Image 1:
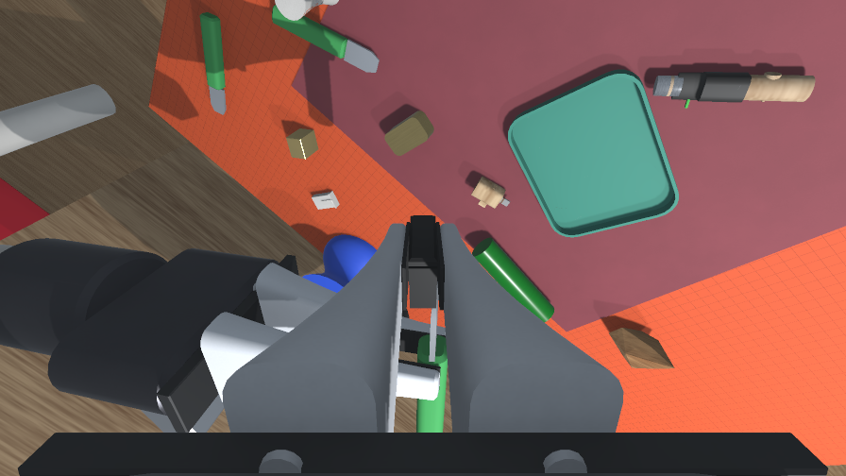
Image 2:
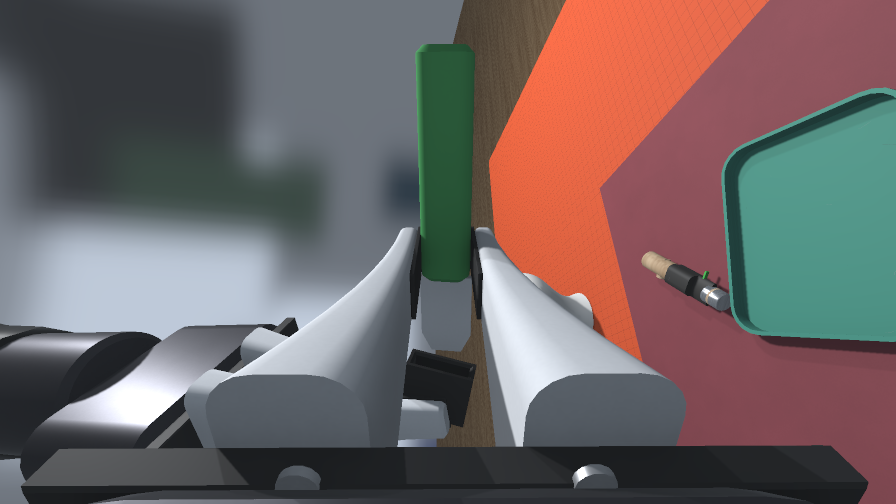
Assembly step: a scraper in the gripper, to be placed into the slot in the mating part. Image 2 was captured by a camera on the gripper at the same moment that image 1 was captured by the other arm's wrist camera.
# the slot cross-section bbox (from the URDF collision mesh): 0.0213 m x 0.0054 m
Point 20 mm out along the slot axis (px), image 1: [423, 315]
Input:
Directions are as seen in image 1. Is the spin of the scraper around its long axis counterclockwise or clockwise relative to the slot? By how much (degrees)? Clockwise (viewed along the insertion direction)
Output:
4.6° counterclockwise
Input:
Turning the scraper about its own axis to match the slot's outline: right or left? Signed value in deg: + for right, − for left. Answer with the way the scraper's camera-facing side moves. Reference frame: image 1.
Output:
4.6
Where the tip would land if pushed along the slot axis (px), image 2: [445, 356]
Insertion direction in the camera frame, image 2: [-0.15, 0.90, 0.40]
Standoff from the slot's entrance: 0.003 m
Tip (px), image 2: [446, 349]
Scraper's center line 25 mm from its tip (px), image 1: [433, 334]
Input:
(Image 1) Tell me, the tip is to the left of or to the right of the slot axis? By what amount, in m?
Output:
0.005 m right
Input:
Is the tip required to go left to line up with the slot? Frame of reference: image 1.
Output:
Yes
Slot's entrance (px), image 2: [441, 364]
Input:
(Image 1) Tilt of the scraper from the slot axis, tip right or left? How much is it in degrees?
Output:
0.7° right
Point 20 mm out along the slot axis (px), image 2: [449, 319]
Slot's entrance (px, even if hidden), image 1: [423, 282]
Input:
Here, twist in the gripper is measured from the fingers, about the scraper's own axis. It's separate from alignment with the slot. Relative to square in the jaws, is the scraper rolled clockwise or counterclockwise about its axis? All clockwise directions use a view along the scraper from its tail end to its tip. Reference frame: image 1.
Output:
Clockwise
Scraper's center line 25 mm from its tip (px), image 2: [446, 292]
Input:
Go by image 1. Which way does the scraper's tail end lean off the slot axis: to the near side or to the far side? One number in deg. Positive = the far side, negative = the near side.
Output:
-8.4
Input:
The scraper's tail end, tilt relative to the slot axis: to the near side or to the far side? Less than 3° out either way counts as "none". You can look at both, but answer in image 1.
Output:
Near side
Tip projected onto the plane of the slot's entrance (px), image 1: [435, 282]
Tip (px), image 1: [435, 288]
